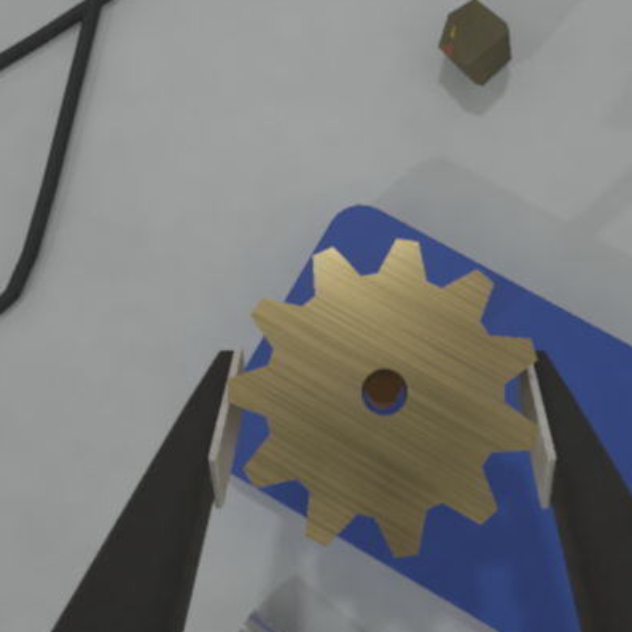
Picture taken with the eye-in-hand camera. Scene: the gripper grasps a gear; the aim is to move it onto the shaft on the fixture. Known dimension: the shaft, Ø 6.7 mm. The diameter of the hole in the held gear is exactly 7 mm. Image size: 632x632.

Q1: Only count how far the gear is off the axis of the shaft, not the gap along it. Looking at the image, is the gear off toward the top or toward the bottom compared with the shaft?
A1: It's off toward the bottom of the image.
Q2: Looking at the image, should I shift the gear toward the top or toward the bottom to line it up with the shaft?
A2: Shift it toward the top of the image.
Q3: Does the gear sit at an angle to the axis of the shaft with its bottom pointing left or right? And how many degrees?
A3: 0.0°
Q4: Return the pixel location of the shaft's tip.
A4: (383, 385)
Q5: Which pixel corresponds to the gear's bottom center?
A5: (384, 396)
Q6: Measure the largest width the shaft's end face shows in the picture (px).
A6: 37
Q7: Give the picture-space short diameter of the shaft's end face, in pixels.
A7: 36
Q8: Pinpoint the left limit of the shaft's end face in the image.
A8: (364, 385)
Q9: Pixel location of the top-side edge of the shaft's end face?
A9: (383, 366)
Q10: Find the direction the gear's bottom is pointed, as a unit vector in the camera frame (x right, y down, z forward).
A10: [0.00, 0.22, 0.98]
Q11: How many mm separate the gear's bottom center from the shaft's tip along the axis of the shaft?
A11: Hard to tell from nearly end-on: about 2 to 19 mm. A look from the side would settle it.
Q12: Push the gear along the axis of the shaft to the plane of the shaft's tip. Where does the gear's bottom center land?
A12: (384, 398)
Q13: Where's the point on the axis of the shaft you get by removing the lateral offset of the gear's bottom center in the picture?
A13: (383, 381)
